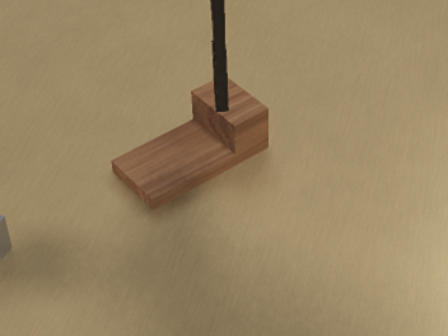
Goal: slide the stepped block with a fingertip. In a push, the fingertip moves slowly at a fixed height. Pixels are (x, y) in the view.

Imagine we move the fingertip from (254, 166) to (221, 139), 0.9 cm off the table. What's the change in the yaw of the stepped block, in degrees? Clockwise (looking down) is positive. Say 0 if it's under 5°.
-21
